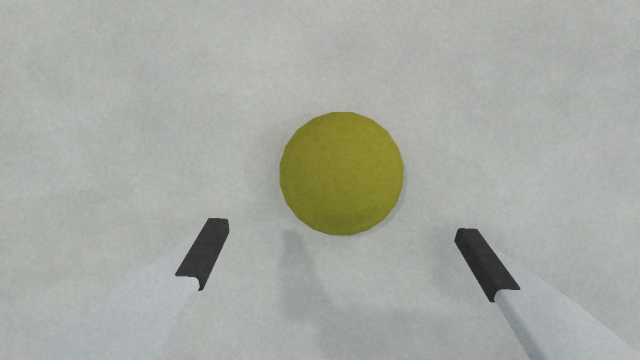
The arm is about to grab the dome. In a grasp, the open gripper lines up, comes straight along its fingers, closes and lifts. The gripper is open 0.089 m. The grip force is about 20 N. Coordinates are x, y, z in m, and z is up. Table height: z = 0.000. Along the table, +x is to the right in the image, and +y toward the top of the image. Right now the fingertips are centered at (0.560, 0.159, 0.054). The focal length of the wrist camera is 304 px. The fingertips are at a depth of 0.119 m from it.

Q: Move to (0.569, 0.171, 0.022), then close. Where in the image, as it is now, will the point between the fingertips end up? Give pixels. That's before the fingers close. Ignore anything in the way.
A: (356, 186)

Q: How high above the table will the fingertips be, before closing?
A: 0.022 m

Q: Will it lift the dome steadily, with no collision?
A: No

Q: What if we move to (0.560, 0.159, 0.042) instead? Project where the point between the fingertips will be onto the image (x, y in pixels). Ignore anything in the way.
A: (340, 221)

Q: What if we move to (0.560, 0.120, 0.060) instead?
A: (342, 330)

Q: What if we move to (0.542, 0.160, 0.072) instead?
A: (292, 243)

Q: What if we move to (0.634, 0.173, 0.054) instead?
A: (534, 195)
